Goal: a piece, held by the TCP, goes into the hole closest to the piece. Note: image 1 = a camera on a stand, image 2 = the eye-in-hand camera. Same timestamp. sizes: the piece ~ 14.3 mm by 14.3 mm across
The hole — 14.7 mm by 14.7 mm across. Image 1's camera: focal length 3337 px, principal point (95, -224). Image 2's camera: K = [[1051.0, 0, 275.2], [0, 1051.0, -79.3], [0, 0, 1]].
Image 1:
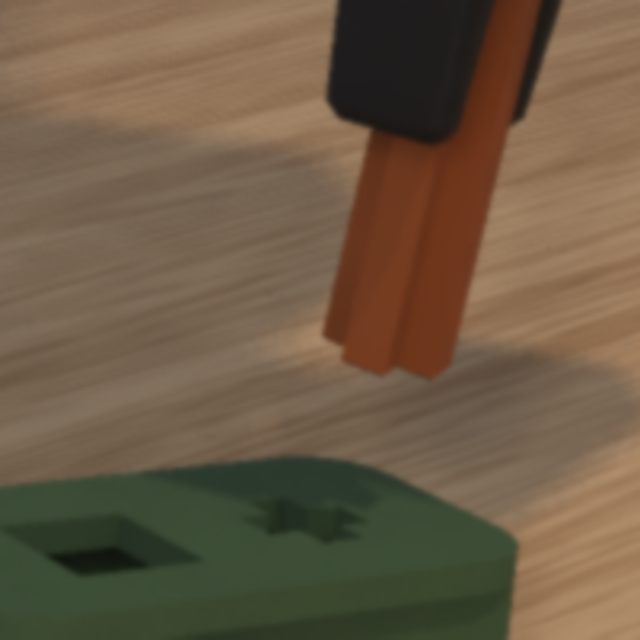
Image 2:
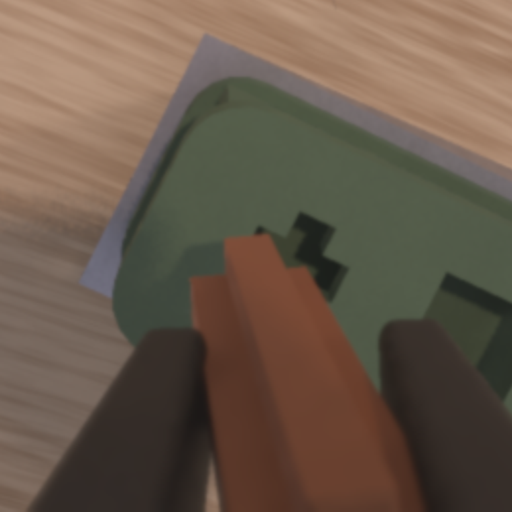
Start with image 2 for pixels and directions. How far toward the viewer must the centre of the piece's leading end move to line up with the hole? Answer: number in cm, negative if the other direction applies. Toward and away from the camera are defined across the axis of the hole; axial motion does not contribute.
-0.57
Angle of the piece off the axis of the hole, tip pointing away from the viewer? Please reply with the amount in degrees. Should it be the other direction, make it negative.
8
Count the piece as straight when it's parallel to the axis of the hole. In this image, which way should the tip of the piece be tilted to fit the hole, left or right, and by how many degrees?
Right, 5 degrees
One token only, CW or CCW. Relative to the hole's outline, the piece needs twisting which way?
CW
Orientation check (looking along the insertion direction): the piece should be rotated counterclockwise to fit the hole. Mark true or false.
False
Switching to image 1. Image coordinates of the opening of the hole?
(304, 519)
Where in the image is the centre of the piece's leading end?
(385, 355)
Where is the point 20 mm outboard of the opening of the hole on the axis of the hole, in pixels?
(323, 350)
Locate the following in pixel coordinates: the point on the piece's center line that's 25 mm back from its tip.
(433, 154)
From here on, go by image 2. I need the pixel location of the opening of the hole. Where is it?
(294, 264)
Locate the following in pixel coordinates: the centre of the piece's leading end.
(249, 293)
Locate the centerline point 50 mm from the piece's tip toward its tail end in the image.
(313, 481)
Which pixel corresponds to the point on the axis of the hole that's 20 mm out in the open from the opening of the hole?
(308, 331)
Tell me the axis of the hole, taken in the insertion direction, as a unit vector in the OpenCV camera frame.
[-0.06, -0.09, 0.99]
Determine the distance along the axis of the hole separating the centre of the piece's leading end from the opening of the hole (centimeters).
1.91 cm
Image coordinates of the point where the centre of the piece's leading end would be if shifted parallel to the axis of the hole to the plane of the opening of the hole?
(243, 234)
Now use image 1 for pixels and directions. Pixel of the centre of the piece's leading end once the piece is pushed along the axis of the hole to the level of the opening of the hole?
(366, 515)
